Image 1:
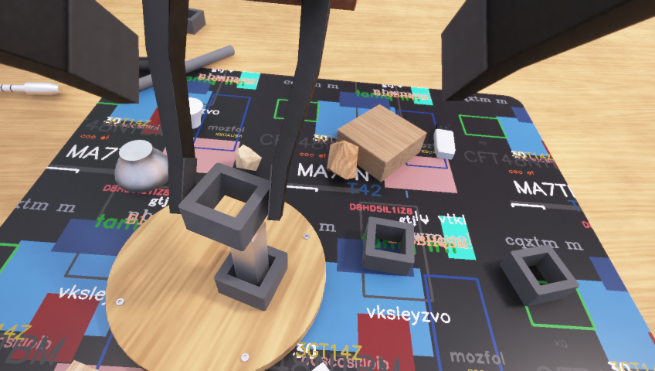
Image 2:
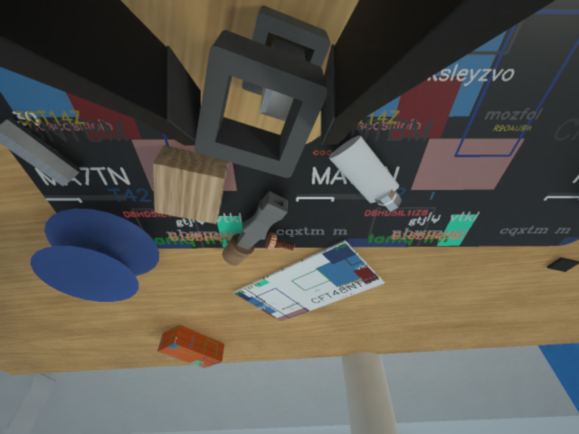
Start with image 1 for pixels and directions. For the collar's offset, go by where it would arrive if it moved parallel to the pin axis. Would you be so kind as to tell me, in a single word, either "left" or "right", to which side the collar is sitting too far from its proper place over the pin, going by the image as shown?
left
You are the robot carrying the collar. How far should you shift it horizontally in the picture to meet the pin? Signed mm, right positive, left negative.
+6 mm
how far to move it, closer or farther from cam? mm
closer, 5 mm
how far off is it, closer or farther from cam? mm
farther, 5 mm
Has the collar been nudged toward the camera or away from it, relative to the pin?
Away from it
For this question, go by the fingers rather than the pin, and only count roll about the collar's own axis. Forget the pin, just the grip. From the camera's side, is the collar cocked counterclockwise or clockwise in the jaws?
clockwise
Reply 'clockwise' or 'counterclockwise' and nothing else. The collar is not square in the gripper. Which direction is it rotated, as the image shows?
clockwise
